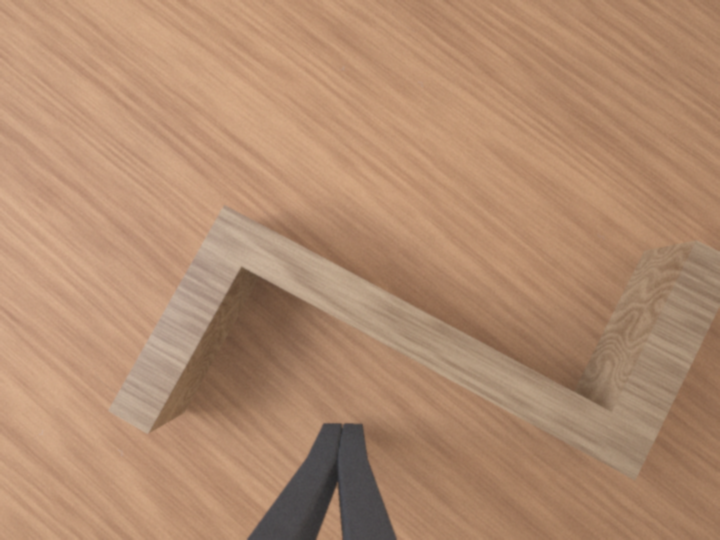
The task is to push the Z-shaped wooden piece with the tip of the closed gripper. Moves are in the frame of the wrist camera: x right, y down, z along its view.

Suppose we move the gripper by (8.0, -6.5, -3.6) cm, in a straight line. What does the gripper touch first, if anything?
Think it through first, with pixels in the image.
Path of the gripper's tip: (342, 436) to (651, 236)
Height above the table: 0.8 cm to 4.7 cm
After 3.4 cm, a finger hits the Z-shaped wooden piece at (442, 372).
Answer: The Z-shaped wooden piece

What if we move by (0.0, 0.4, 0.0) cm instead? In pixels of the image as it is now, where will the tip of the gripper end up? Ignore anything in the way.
(342, 448)

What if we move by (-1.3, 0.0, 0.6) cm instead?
(307, 429)
